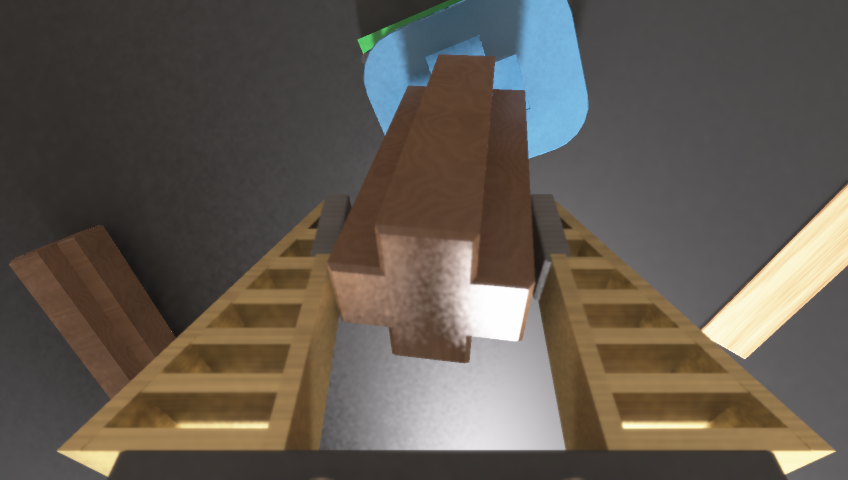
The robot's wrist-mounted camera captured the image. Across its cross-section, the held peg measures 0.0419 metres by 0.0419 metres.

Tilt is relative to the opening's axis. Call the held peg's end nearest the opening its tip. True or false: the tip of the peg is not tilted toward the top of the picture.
False

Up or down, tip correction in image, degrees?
Down 13°

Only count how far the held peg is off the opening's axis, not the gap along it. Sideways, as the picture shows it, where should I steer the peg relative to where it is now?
Further right

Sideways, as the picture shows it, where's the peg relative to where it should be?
Too far left
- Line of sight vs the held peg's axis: 25°
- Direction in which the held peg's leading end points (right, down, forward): [0.14, -0.66, 0.73]
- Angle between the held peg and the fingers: 10°

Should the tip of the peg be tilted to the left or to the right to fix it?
The tip should be tilted to the left.
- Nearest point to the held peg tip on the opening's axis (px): [472, 110]

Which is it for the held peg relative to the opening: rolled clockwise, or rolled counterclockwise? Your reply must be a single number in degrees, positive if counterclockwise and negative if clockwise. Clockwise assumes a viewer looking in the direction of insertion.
-21

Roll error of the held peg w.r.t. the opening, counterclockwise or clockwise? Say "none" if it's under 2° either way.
Clockwise
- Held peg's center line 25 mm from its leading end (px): [458, 145]
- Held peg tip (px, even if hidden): [464, 111]
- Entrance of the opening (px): [469, 102]
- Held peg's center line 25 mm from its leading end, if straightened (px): [468, 129]
